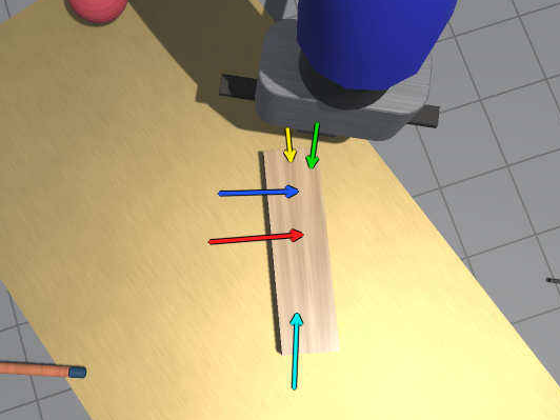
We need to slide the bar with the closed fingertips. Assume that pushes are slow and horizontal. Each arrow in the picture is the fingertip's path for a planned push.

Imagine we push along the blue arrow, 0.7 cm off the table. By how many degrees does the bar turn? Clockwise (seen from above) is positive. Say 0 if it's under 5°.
24
